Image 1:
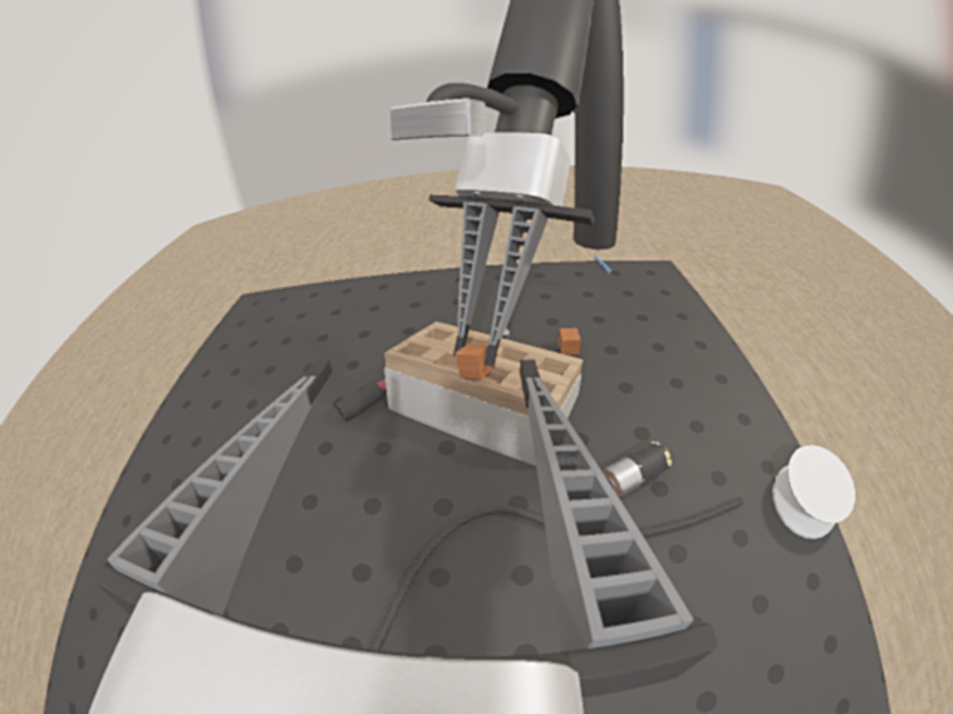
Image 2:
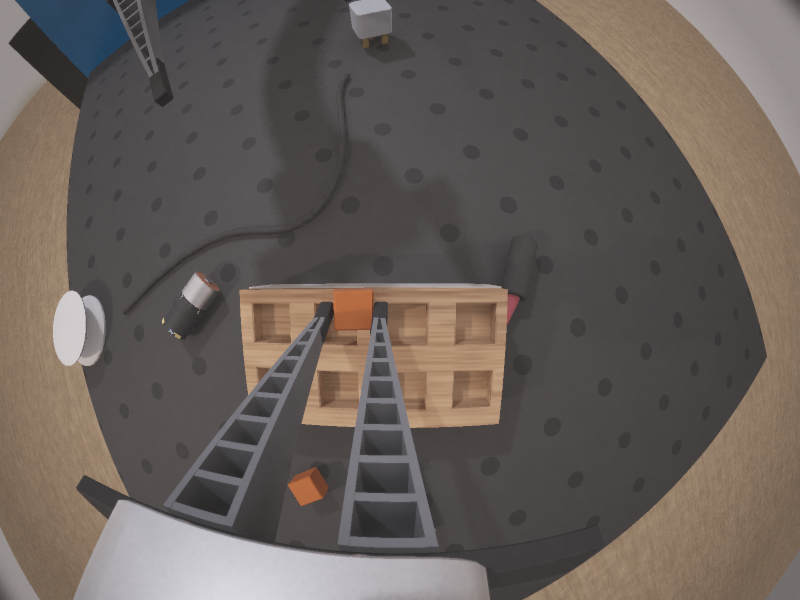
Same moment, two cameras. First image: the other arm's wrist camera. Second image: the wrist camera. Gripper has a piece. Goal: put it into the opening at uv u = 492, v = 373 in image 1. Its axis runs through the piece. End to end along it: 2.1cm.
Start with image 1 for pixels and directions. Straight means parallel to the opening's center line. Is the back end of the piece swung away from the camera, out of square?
Yes
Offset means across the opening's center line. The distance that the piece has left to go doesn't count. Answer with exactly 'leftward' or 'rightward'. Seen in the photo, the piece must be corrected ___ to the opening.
rightward
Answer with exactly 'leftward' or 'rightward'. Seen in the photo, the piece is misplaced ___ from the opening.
leftward
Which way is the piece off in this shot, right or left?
It's off to the left.
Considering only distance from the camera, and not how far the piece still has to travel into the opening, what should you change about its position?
Move it farther from the camera
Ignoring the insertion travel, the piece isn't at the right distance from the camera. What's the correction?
Move it farther from the camera.
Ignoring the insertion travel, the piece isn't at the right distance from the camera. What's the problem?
It's too close to the camera.
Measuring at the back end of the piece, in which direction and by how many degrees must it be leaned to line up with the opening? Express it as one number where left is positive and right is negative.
-10°
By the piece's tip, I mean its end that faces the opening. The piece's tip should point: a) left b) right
a
